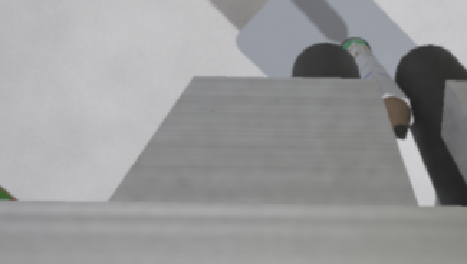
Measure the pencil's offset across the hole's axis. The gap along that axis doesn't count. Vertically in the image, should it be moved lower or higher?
Lower
